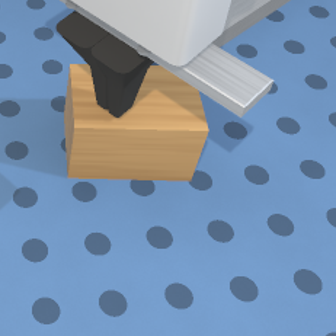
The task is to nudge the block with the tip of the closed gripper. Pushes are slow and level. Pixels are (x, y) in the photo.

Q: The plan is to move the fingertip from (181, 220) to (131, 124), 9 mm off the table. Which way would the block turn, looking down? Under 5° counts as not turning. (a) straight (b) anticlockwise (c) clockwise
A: b
